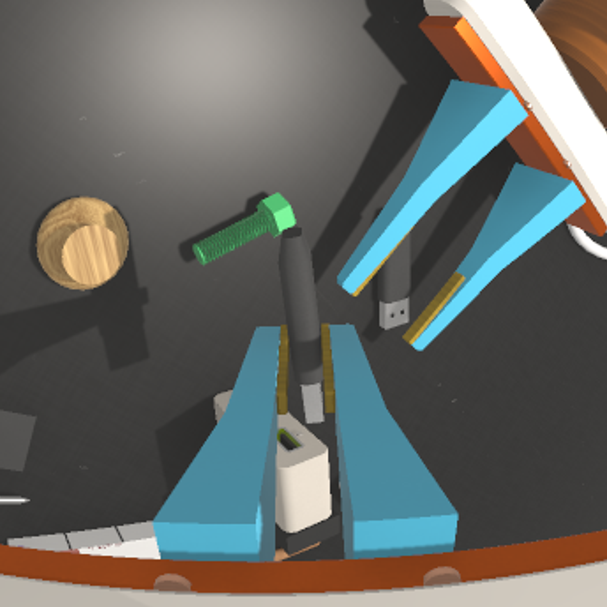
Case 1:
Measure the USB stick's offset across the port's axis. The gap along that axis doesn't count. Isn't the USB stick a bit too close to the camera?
Yes

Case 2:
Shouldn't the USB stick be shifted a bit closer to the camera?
No

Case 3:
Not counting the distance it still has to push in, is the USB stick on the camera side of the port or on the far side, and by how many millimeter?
On the camera side, 28.6 mm.

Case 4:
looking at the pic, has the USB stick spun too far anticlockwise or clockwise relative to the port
clockwise

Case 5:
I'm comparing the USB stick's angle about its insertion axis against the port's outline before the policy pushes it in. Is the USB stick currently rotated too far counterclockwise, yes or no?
No.

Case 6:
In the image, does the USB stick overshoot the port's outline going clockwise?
Yes.

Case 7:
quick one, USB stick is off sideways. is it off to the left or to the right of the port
to the right

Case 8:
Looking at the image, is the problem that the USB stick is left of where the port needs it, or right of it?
It's right of it.

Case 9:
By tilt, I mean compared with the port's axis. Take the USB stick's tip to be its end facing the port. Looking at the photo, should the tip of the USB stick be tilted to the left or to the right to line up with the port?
To the left.

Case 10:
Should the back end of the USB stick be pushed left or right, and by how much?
Right, 3°
